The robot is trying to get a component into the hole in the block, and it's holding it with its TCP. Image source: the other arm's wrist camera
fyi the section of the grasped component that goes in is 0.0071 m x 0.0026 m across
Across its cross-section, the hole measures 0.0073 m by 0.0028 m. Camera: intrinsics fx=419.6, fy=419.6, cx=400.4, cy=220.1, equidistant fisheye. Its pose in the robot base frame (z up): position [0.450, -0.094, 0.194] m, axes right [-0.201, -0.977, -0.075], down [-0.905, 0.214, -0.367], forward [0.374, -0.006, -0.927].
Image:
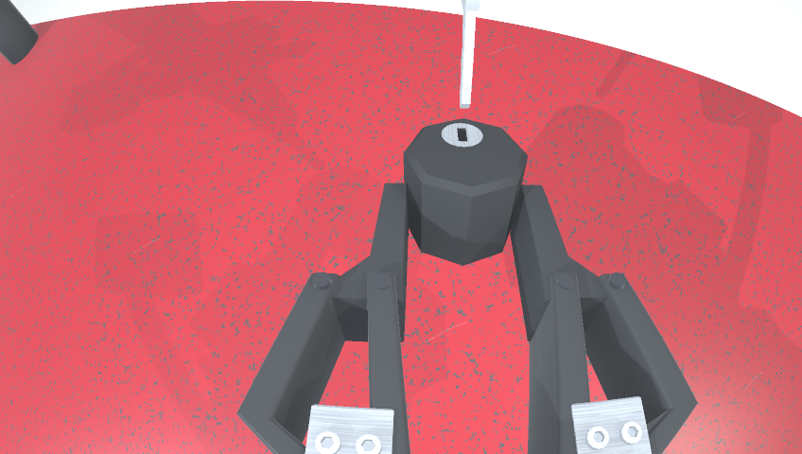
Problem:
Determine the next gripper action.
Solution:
It's lined up and straight, so slide it straight in.
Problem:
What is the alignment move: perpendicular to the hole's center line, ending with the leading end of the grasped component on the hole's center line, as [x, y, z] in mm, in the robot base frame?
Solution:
[0.1, 0.0, 0.0]
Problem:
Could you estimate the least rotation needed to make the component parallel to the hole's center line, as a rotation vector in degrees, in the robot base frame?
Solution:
[0, 0, 0]
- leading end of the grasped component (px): (464, 106)
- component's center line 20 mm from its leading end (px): (467, 45)
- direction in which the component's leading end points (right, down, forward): [0.03, 0.69, 0.72]
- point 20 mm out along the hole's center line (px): (466, 78)
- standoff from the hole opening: 10.4 mm
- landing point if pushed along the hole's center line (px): (462, 134)
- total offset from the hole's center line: 0.1 mm
